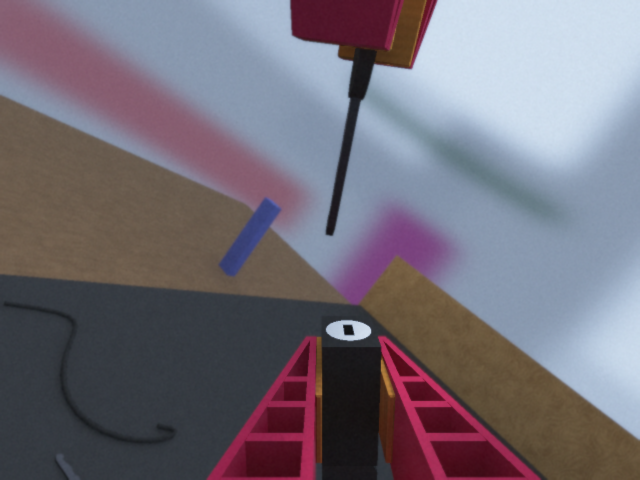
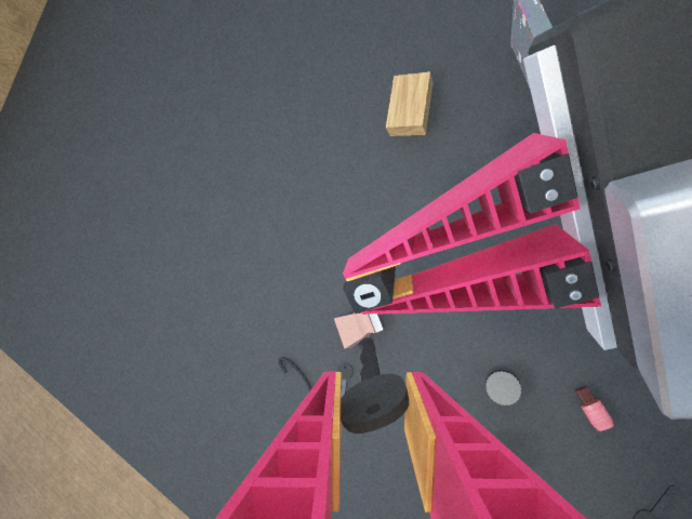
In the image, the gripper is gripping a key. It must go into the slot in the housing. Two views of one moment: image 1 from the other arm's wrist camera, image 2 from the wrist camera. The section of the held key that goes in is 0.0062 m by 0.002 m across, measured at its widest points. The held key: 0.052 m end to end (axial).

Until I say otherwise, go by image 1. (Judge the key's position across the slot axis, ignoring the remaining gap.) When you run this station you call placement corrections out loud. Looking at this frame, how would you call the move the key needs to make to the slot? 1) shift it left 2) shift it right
2
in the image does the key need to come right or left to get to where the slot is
right
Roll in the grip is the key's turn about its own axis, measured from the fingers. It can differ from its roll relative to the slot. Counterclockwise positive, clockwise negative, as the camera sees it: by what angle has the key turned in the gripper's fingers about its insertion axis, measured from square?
23°
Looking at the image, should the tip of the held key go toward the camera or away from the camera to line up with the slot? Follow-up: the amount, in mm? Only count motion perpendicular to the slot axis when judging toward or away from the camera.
0 mm
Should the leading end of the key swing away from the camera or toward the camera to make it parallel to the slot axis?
Toward
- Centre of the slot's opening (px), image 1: [348, 329]
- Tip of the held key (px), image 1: [329, 234]
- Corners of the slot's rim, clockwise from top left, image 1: [342, 324], [352, 324], [354, 335], [344, 335]
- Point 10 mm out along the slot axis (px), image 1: [349, 294]
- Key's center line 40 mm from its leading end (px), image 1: [362, 59]
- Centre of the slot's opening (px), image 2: [367, 295]
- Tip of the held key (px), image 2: [365, 340]
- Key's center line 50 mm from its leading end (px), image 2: [375, 418]
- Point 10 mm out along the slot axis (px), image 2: [364, 307]
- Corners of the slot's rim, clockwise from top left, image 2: [359, 295], [373, 291], [375, 296], [361, 300]
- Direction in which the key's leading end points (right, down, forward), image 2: [0.00, -0.17, 0.99]
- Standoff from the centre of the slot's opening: 26 mm
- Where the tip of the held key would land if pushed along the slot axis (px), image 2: [372, 305]
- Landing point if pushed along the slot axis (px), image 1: [328, 330]
